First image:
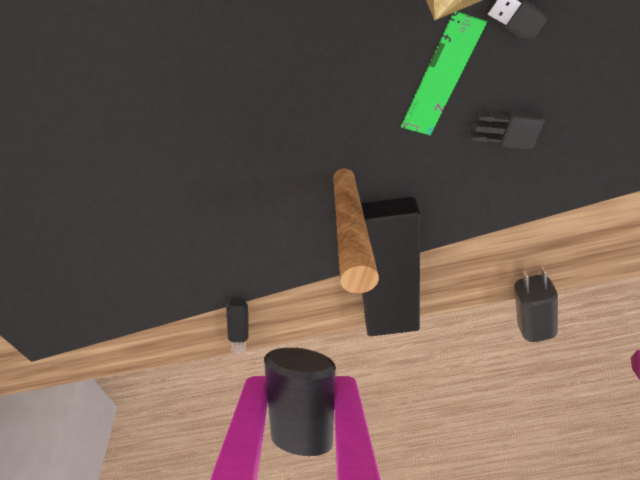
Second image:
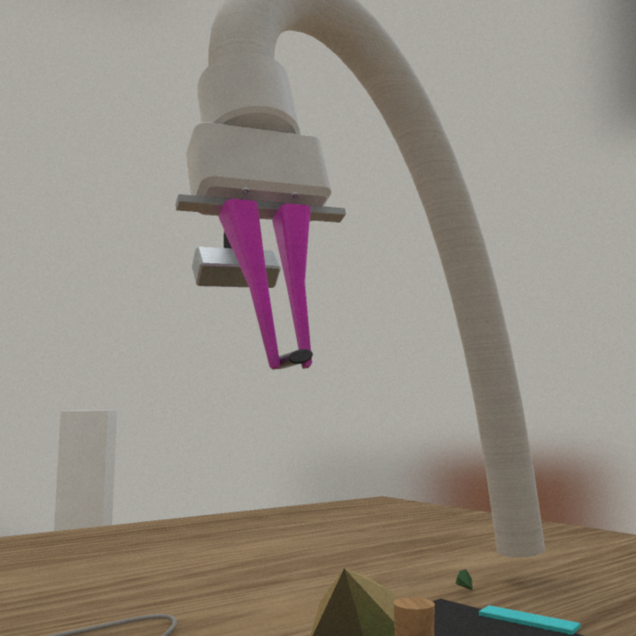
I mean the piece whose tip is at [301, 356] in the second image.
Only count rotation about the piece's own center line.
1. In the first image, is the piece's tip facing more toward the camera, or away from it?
Away
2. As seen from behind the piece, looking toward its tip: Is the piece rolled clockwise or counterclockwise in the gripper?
Clockwise
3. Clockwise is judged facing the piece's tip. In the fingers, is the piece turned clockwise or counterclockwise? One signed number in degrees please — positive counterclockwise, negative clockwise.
12
